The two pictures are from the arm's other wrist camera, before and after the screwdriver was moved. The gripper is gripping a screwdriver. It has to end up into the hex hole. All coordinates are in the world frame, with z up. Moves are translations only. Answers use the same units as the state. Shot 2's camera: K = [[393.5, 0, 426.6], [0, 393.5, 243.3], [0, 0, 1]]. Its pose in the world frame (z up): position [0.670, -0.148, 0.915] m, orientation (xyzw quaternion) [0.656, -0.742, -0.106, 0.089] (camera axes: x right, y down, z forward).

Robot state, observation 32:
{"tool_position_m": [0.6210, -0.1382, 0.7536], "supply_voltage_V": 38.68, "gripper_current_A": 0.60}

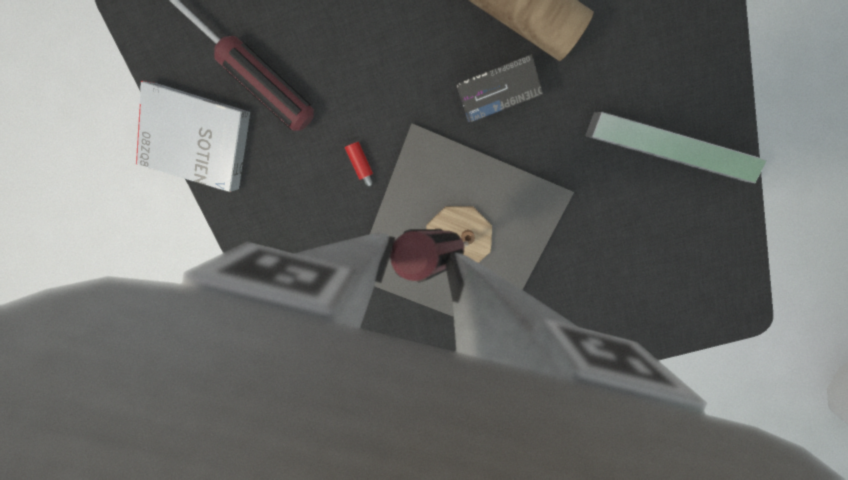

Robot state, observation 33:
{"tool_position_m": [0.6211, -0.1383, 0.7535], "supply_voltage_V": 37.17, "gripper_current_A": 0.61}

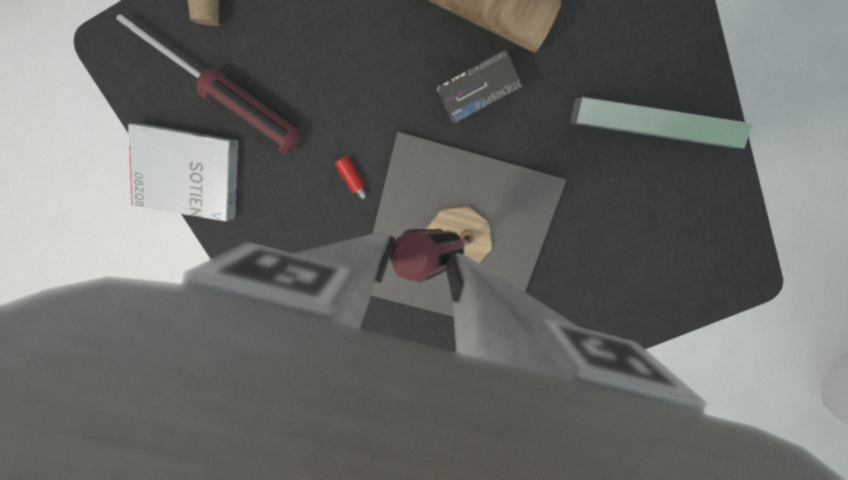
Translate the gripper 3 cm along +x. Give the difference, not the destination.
[0.0300, 0.0000, 0.0000]
